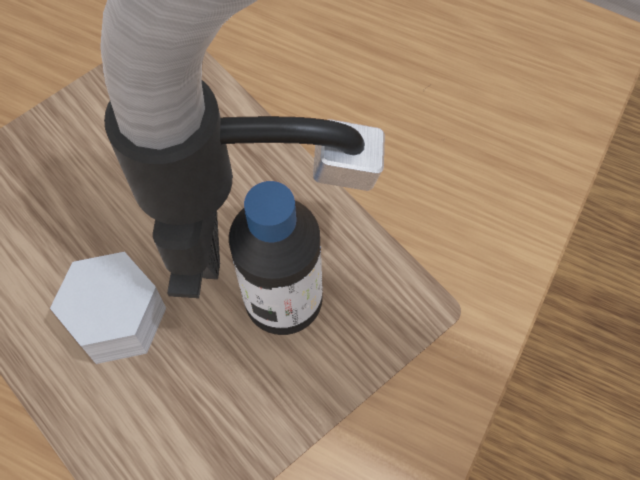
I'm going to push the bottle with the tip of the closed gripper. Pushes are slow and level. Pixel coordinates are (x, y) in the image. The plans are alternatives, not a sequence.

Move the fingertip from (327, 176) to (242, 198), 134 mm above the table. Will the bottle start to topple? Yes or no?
Yes

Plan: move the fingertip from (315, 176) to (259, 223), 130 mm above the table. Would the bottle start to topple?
Yes

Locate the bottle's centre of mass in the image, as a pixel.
(278, 263)
